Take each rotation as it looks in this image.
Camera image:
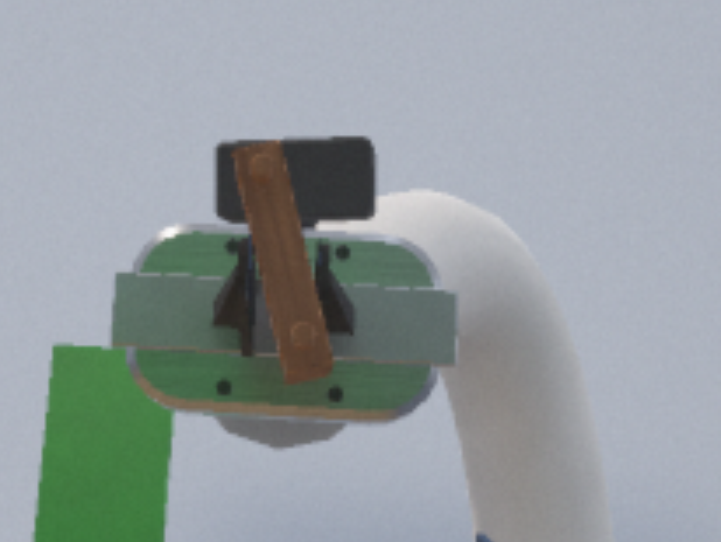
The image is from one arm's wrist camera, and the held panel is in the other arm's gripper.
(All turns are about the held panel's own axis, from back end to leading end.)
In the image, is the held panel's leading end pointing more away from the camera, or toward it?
toward
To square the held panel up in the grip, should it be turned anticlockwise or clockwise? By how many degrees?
16.5° clockwise
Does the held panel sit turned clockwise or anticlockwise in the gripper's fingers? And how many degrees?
16.5° anticlockwise
